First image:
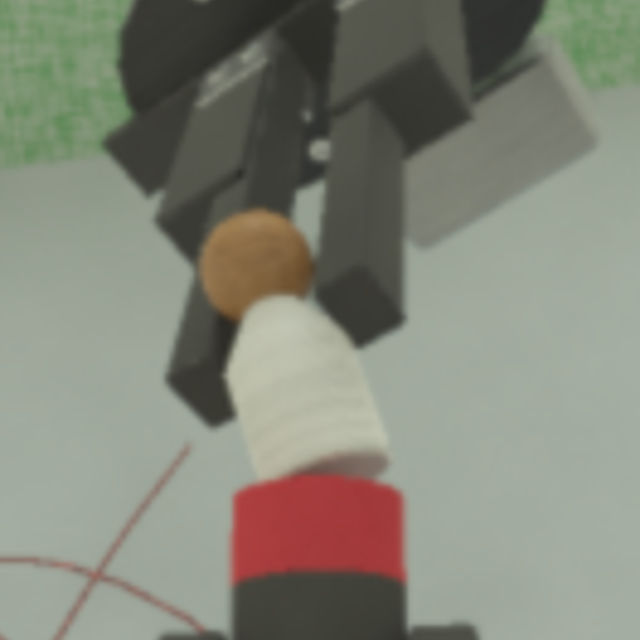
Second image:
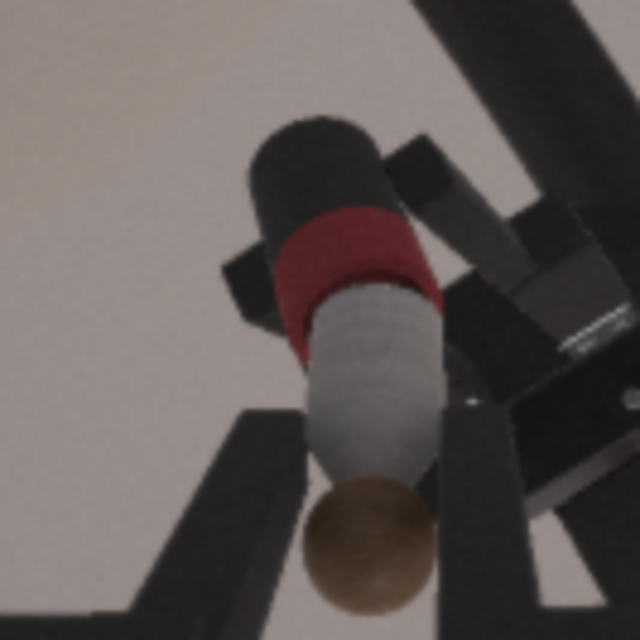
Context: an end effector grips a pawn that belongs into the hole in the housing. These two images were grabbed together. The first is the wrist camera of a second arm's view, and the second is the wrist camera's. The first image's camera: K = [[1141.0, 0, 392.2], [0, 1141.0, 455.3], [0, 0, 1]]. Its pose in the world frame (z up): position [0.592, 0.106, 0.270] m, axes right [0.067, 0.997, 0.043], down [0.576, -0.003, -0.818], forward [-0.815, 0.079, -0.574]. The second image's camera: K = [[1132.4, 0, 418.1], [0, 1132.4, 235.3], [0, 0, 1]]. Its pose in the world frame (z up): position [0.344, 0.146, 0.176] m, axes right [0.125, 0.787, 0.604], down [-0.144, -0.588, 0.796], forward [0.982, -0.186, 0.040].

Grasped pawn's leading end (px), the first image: (330, 480)
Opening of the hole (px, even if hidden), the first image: (318, 500)
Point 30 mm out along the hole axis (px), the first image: (316, 273)
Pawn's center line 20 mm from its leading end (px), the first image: (281, 337)
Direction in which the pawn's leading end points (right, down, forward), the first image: [0.32, 0.90, -0.31]
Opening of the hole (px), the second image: (366, 320)
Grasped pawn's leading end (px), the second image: (377, 324)
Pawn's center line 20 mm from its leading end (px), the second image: (373, 462)
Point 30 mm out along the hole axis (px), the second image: (430, 502)
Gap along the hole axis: 2.6 mm
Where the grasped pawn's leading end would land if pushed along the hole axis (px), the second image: (373, 311)
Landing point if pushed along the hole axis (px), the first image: (330, 501)

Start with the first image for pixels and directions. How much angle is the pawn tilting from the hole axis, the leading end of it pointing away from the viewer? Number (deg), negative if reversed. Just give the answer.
-2

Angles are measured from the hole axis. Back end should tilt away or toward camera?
toward

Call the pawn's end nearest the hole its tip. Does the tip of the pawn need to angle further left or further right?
Further left

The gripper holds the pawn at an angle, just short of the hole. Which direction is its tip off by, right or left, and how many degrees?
Right, 17 degrees

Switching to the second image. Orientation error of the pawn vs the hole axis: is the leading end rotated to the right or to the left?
Right

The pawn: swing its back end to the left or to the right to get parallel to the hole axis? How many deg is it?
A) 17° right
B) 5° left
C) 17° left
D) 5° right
A
